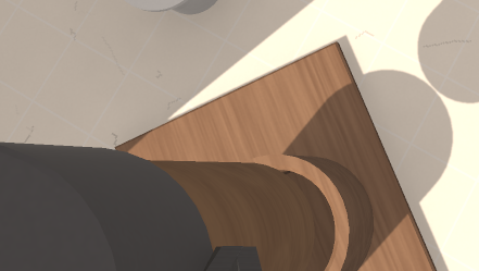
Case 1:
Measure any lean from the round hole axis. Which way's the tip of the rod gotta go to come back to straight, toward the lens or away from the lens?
Toward

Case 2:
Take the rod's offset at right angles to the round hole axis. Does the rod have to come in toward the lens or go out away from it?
out

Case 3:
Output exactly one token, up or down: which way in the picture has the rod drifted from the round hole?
up

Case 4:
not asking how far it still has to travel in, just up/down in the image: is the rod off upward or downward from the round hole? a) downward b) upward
b

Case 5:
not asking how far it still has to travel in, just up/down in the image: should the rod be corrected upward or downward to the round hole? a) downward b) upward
a
